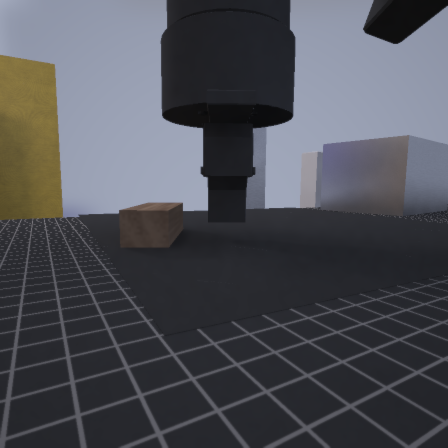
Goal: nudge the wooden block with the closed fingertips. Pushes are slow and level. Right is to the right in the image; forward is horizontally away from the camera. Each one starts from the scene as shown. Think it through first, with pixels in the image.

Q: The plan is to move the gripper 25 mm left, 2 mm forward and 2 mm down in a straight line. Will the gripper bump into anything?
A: Path of the gripper's tip: [226, 221] to [187, 224]
Height above the table: 11 mm to 8 mm
After 19 mm, a finger hits the wooden block at [175, 206].
Answer: Yes

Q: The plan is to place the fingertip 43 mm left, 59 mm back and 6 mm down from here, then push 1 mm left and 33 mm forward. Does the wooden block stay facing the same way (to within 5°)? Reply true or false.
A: Center of mass: [156, 221]
Path: [132, 249] to [147, 237]
The line of the push goes through the center of mass.
That leaves almost no lever to turn it.
Answer: true

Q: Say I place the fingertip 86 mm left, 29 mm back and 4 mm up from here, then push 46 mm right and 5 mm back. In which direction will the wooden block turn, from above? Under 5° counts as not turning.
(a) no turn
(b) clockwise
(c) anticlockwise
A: Center of mass: [156, 221]
Path: [68, 218] to [150, 219]
Looking along the push, its line passes 37 mm right of the center of mass.
Pushing on the right turns it counterclockwise.
Answer: c
